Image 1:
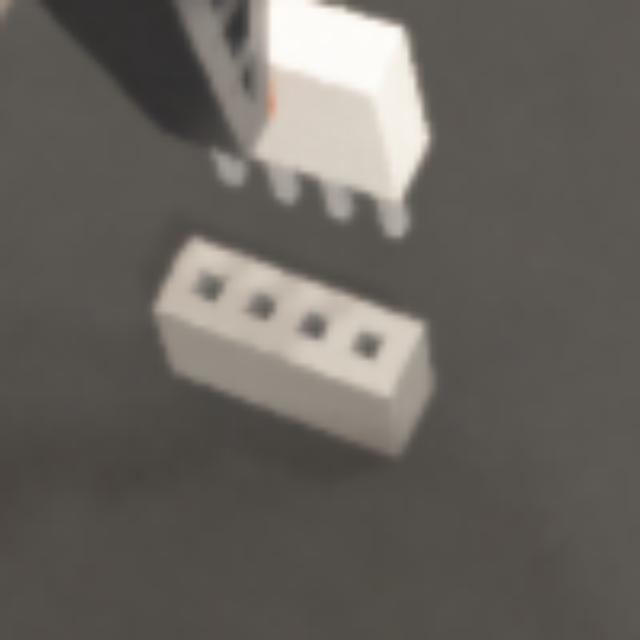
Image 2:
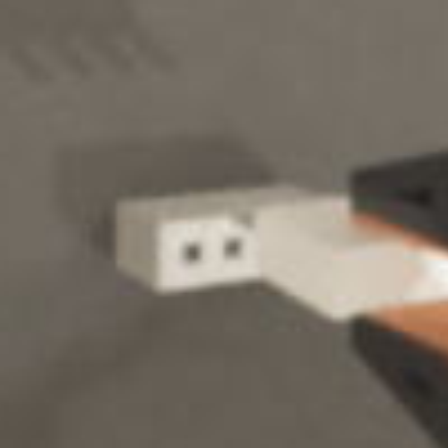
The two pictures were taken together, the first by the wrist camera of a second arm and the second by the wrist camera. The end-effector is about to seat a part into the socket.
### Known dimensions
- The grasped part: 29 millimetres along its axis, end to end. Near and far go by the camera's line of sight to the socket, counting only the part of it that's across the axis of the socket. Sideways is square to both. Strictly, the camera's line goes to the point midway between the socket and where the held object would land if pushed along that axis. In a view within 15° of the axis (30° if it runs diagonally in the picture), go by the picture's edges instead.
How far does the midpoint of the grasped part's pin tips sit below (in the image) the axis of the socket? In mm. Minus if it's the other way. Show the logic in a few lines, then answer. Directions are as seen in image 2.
Tip at (301, 205), socket at (253, 245)
Gap along the axis ≈ 10.1 mm
Pushed straight in, it lands at (259, 190)
Its miss has a component of 53.4 px toward the top of the picture
Scale that way ≈ 8.74 px/mm
Offset = 53.4 / 8.74 = 6.1 mm
Final answer: -6.1

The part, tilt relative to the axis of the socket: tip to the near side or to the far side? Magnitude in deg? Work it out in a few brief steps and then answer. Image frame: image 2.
If it were straight, the part would be seen about 31° from end-on
It's seen about 28° from end-on
Its rear end leans 31 - 28 = 3° to the near side, so its tip points to the far side
Final answer: 3° to the far side

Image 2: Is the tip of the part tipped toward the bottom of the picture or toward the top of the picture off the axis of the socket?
up
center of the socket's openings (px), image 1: (287, 313)
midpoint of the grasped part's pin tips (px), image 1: (315, 202)
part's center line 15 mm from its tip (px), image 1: (287, 112)
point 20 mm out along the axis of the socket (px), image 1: (262, 204)
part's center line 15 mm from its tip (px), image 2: (367, 234)
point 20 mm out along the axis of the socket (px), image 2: (341, 283)
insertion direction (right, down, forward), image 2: [-0.55, -0.06, 0.83]
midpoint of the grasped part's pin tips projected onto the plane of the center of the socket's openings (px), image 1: (325, 256)
